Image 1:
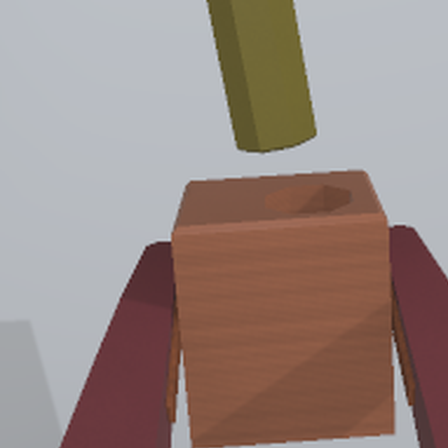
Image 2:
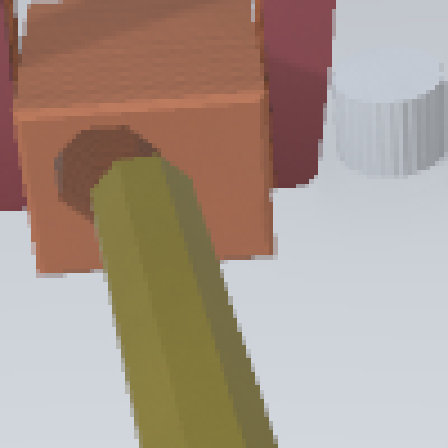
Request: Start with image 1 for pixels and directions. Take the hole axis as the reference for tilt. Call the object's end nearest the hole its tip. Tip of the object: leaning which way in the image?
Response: Right
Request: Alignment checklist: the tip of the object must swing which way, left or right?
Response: left
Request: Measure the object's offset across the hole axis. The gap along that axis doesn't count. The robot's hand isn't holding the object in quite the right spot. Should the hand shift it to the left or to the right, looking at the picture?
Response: It should shift it to the right.
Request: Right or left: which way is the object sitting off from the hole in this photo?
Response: left
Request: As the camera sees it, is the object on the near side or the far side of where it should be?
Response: the near side
